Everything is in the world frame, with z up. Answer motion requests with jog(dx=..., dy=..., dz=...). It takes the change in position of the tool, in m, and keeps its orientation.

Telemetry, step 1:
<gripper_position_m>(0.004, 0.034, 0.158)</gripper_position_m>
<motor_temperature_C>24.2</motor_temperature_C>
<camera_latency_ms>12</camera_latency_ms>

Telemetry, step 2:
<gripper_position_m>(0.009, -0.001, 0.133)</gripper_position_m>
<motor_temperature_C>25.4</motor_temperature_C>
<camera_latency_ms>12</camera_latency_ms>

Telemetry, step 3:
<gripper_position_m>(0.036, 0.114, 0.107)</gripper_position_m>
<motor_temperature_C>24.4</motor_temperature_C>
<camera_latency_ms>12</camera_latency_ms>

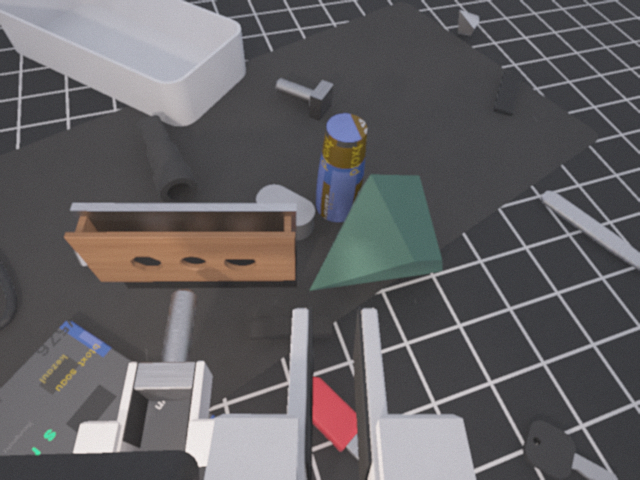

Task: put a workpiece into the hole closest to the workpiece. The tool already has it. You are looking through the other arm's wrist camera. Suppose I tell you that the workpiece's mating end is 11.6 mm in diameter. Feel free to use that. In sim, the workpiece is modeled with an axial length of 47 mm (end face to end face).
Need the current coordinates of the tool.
(0.036, 0.114, 0.107)
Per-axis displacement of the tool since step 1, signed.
(0.032, 0.080, -0.051)
